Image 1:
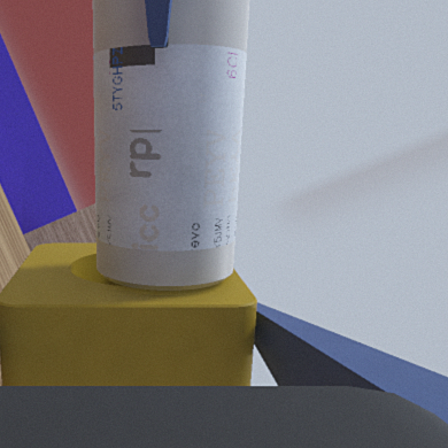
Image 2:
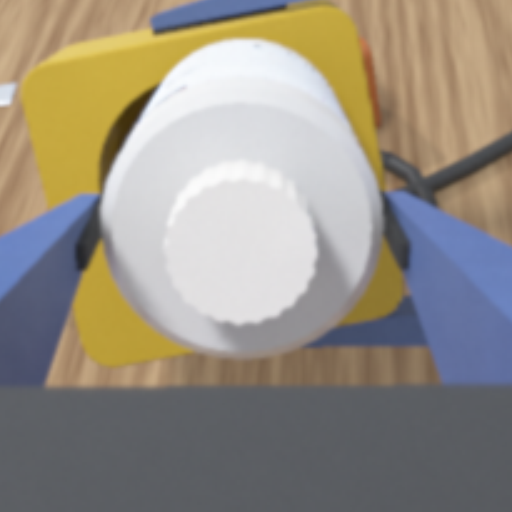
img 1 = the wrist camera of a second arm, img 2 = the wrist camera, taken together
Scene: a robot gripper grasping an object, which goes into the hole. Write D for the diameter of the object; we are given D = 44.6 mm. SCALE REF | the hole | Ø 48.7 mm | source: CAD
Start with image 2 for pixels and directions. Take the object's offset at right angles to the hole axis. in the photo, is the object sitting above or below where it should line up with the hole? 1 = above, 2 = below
1
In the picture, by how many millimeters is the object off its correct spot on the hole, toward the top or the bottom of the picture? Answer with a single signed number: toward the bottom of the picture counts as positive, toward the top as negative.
-10.3 mm
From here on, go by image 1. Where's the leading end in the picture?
(164, 272)
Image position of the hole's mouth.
(138, 265)
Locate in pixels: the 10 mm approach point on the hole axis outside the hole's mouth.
(138, 238)
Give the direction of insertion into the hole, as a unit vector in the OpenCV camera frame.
[0.00, 0.96, 0.28]
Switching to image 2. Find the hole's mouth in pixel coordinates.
(202, 178)
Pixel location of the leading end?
(245, 135)
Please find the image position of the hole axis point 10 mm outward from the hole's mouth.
(201, 188)
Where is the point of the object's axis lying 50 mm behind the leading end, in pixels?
(243, 183)
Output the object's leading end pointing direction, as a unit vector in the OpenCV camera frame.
[0.02, -0.21, 0.98]
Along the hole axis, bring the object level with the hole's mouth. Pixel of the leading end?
(245, 134)
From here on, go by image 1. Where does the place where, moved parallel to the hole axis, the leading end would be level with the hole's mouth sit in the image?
(163, 275)
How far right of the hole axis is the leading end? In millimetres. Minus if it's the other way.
8.7
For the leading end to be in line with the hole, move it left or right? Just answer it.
left
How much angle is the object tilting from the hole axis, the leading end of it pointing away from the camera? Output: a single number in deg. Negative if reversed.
0
